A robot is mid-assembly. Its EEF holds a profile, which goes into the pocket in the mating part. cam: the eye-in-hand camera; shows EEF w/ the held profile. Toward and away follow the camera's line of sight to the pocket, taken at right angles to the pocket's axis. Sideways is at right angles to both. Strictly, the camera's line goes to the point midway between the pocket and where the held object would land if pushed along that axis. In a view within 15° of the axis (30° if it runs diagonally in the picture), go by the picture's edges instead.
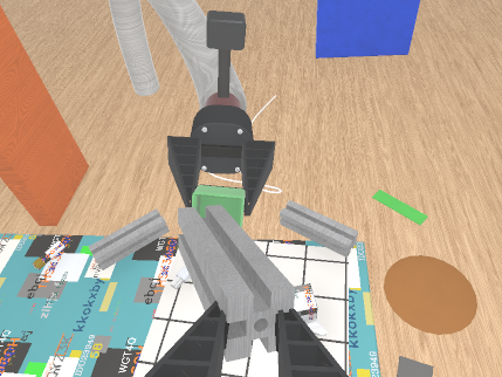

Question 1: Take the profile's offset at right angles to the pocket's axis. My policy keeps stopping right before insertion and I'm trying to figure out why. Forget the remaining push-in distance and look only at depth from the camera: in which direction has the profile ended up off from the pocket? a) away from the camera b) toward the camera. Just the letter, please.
a
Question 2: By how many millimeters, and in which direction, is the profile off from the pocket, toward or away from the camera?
5.1 mm away from the camera
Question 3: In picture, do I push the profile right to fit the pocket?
Yes
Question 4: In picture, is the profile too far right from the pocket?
No
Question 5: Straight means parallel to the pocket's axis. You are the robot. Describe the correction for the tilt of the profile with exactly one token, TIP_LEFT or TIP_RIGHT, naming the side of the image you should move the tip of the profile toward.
TIP_RIGHT
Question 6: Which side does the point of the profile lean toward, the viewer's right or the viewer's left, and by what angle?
The viewer's left, 21°
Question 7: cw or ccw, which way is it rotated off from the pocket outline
ccw
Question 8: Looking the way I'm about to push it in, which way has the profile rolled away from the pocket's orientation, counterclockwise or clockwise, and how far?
Counterclockwise, 3°.
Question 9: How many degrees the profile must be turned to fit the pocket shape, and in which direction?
3° clockwise
